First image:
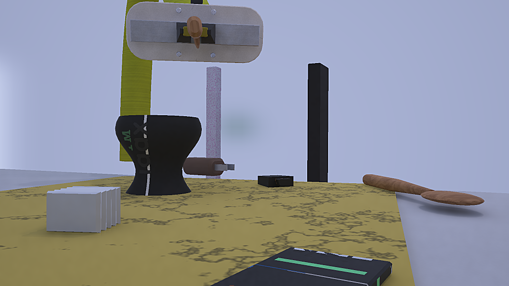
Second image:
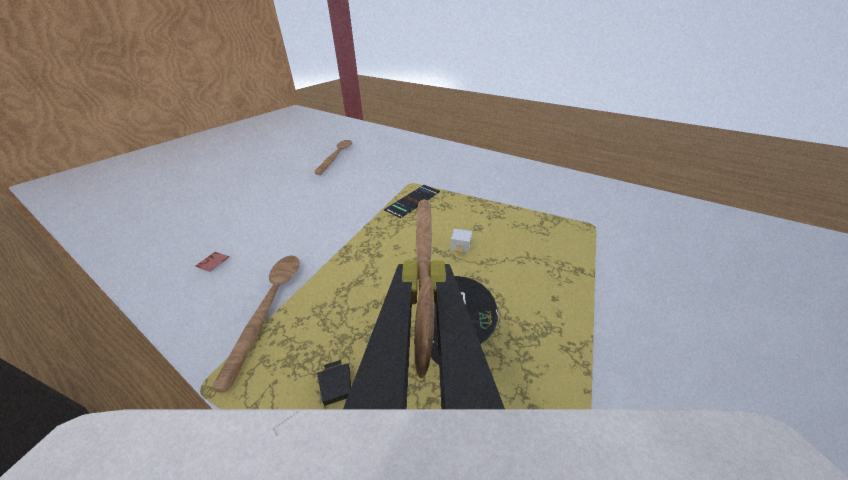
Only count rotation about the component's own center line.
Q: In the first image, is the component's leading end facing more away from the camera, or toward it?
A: toward

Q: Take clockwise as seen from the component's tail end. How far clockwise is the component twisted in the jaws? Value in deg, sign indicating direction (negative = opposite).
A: 8.5

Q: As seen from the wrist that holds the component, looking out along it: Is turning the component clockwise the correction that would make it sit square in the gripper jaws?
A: no

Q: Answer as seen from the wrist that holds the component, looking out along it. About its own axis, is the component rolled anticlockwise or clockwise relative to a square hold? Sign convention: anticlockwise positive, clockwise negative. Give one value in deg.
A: -8.5
